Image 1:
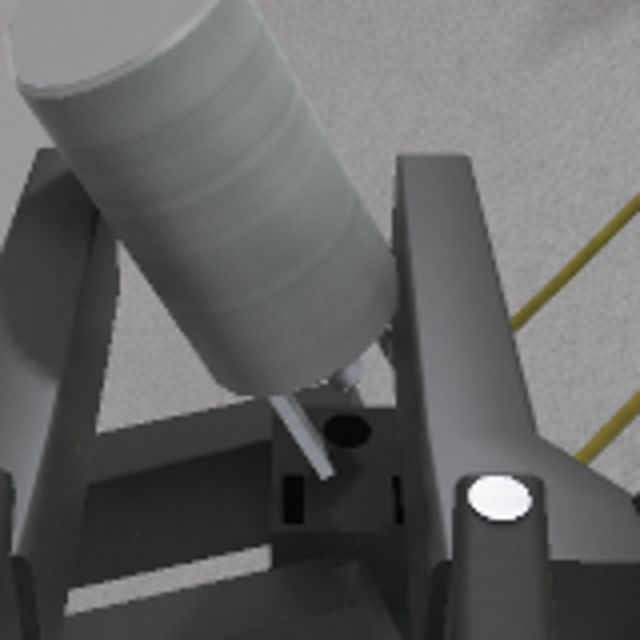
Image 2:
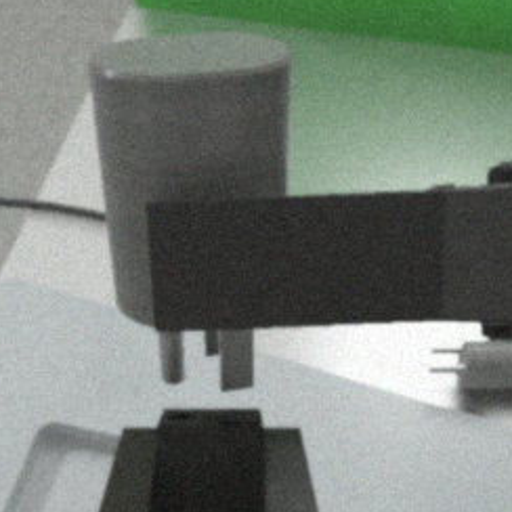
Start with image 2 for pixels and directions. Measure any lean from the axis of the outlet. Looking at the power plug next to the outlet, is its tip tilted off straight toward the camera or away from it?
Its tip is tilted off away from the camera.
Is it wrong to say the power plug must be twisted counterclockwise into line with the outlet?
Yes
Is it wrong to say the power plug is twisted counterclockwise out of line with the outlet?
No
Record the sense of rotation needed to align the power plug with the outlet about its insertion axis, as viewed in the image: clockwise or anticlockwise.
clockwise
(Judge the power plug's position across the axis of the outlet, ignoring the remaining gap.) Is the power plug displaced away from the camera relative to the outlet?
Yes
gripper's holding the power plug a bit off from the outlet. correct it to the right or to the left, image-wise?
to the right
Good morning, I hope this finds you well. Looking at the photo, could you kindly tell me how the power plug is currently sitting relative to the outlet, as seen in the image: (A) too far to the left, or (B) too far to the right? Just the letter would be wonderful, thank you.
A
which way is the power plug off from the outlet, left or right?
left
